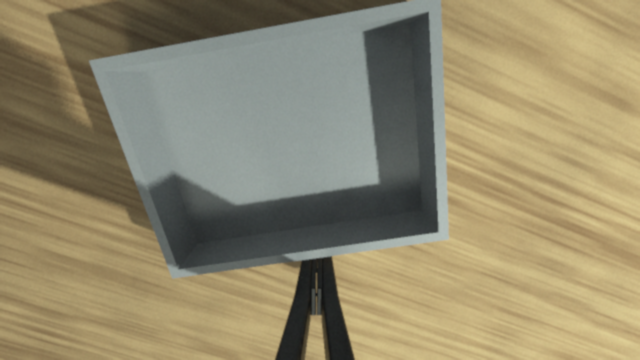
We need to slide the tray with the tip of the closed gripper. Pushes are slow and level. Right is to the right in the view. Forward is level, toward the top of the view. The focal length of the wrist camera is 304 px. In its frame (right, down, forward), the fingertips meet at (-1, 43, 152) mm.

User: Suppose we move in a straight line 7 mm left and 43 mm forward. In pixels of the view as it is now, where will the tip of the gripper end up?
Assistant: (300, 186)

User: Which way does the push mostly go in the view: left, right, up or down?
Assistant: up

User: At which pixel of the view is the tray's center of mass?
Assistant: (290, 148)

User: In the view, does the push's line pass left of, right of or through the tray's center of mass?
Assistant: Through it

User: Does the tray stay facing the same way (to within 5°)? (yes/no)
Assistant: yes

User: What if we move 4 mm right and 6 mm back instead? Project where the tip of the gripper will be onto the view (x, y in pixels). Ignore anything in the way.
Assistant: (324, 275)
